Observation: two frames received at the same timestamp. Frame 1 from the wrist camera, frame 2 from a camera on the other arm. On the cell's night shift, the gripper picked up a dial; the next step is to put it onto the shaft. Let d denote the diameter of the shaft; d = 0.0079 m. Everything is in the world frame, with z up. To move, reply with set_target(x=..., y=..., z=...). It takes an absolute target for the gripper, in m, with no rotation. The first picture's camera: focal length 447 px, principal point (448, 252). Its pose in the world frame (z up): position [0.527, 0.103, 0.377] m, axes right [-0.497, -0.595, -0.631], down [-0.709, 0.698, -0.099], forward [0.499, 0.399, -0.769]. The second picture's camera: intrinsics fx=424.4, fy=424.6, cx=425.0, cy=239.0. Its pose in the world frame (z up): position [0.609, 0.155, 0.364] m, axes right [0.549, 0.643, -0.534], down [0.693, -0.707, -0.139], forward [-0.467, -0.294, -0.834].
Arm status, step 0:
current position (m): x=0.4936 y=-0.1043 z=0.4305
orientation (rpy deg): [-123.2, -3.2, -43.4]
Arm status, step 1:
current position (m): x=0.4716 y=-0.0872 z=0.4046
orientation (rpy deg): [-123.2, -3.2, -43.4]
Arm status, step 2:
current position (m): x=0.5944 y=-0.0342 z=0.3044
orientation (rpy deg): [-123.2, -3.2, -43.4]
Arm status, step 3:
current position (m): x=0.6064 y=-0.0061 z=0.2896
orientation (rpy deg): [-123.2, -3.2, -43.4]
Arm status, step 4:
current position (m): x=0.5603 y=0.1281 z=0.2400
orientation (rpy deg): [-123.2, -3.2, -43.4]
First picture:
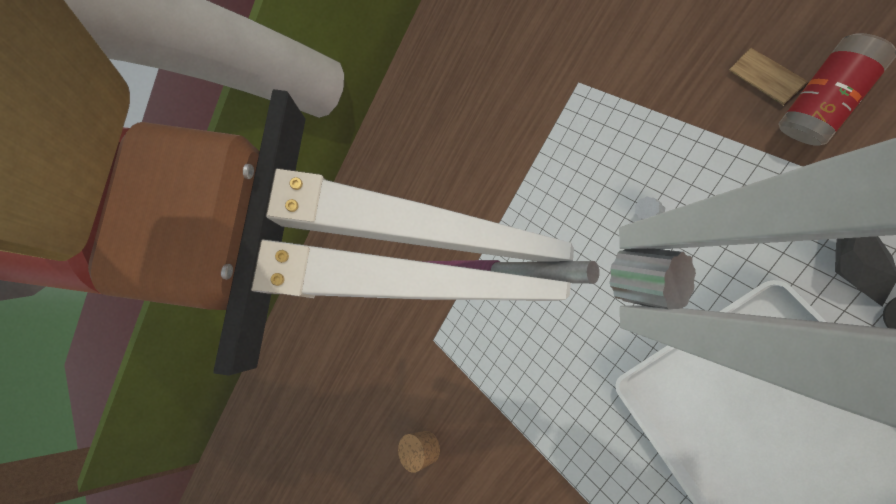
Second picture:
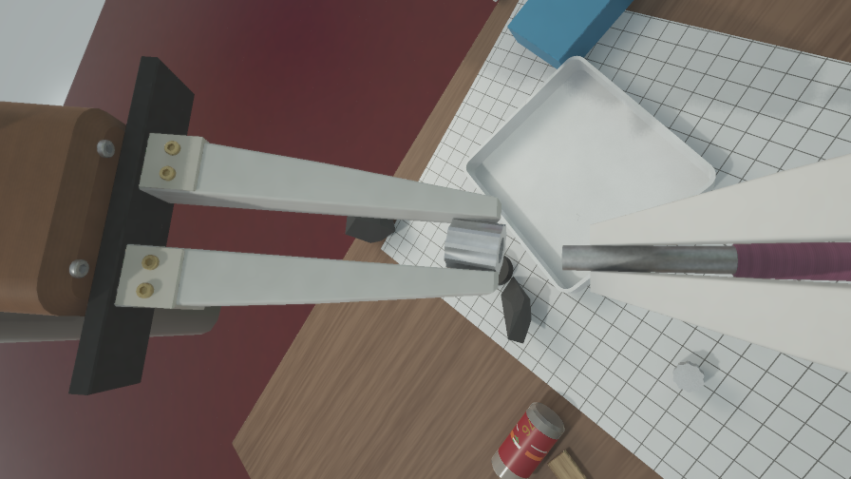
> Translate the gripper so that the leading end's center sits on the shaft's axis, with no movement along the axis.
set_target(x=0.5597, y=0.1260, z=0.2300)

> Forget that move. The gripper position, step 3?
x=0.6064 y=-0.0061 z=0.2896

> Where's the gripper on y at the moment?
0.1281
